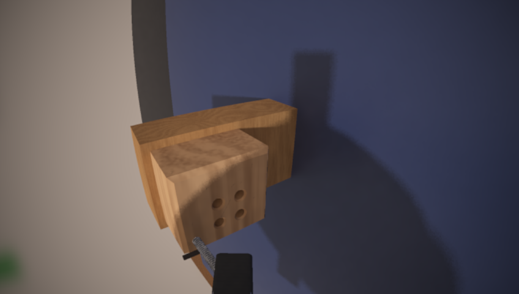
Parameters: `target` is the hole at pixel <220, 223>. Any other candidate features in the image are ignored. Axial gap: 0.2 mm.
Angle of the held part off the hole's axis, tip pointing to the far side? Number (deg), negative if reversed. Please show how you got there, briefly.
If it were straight, the held part would be seen about 49° from end-on
It's seen about 49° from end-on
Its tail end leans 49 - 49 = 0°
Final answer: 0
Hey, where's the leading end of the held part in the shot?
[196, 239]
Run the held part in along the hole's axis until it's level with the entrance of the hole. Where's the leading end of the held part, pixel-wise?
[196, 239]
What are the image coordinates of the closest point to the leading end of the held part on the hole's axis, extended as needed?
[220, 223]
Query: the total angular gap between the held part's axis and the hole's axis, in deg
1
